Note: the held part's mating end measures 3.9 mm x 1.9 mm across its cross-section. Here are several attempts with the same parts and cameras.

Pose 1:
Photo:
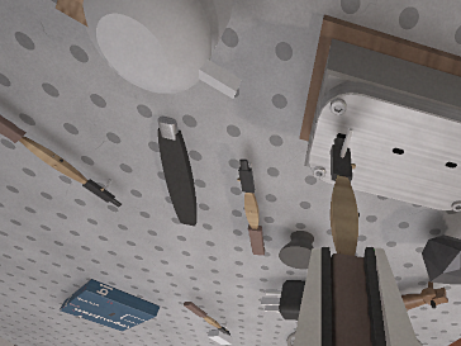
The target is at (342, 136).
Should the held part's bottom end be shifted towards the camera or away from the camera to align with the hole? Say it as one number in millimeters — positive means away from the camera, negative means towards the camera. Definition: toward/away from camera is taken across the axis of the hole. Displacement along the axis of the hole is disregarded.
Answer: +0.7

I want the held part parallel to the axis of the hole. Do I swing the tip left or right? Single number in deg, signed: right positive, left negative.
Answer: +6

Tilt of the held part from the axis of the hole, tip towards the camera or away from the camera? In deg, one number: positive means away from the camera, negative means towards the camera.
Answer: +5
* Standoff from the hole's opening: 3.0 mm

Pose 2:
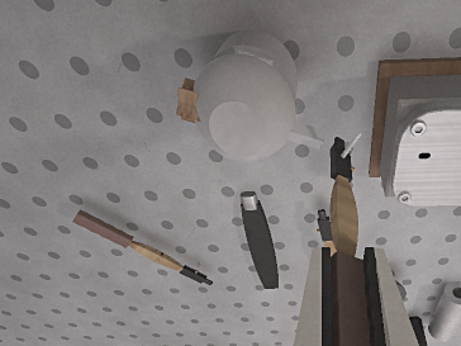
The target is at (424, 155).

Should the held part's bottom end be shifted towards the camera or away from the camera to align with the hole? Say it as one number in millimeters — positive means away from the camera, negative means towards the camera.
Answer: +16.4

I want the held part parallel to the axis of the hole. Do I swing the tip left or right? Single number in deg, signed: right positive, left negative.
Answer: -1

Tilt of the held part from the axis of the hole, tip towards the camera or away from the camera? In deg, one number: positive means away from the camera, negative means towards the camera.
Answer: -4
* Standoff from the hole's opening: 1.2 mm

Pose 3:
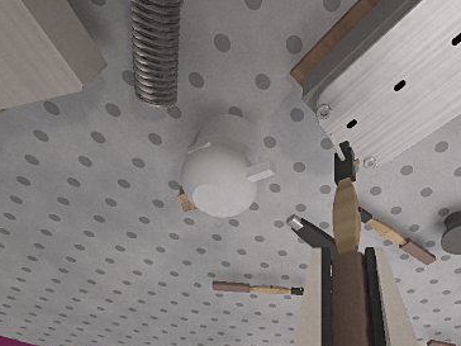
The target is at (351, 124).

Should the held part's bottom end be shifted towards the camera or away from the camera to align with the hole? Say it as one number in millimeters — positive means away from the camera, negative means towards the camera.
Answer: +0.7

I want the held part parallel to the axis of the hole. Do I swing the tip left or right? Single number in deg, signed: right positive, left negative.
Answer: 0

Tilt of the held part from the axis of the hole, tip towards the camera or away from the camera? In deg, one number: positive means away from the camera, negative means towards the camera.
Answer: 0
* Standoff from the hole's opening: 14.0 mm

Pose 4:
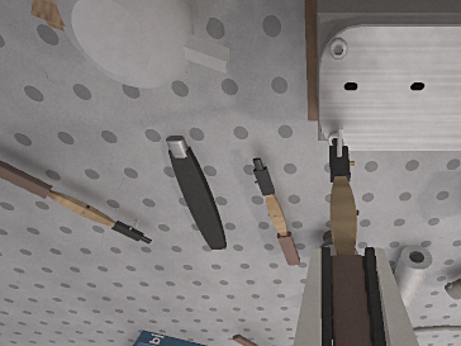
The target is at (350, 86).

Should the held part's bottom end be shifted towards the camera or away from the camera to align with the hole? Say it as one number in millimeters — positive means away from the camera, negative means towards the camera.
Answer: -15.4

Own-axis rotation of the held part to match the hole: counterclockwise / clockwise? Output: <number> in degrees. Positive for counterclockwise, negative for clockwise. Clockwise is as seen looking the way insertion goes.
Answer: 0

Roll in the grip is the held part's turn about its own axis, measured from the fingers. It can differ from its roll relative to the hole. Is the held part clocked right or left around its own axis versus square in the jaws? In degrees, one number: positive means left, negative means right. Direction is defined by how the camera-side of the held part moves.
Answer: 0

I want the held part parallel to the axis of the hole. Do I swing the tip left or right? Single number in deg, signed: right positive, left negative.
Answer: +1

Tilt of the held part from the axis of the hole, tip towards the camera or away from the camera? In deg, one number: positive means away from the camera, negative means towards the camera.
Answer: 0
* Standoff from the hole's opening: 3.8 mm

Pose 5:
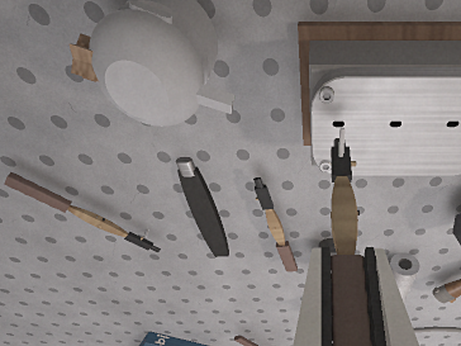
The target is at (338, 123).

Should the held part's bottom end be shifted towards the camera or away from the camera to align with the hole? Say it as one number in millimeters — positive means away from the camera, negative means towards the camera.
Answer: 0.0

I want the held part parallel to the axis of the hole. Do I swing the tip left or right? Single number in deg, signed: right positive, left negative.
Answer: 0

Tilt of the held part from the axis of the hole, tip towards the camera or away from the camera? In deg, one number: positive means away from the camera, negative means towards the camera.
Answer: 0
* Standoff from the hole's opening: 10.3 mm

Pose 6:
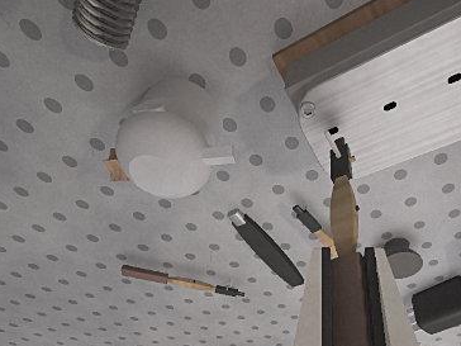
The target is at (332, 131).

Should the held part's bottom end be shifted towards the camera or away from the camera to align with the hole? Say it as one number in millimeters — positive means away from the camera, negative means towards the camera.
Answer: -0.6

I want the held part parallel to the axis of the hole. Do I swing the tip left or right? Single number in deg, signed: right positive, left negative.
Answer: -1

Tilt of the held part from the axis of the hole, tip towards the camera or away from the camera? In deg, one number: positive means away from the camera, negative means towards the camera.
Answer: -2
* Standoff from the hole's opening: 5.3 mm

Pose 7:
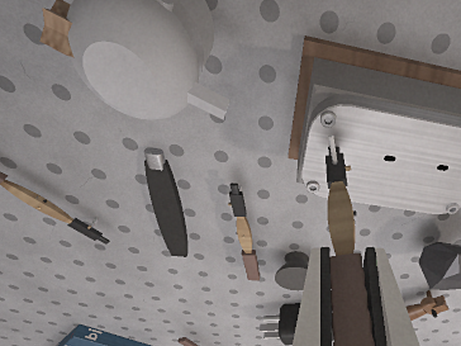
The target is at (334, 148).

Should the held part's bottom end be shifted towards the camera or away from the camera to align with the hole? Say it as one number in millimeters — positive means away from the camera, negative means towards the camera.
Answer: +0.2

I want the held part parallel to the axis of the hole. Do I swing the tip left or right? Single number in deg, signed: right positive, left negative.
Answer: +2

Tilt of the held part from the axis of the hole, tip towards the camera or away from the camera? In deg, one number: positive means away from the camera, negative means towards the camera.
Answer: +4
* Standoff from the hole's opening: 0.4 mm

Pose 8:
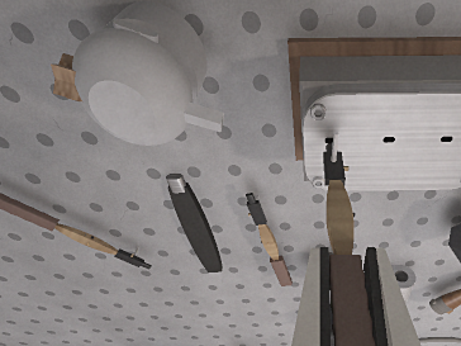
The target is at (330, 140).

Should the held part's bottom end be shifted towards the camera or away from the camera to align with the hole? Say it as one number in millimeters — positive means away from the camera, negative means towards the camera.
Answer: -0.1

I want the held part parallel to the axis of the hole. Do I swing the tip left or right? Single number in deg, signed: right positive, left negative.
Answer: +1

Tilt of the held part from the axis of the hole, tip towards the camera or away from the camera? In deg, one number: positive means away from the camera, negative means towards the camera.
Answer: +1
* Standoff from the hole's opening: 3.5 mm
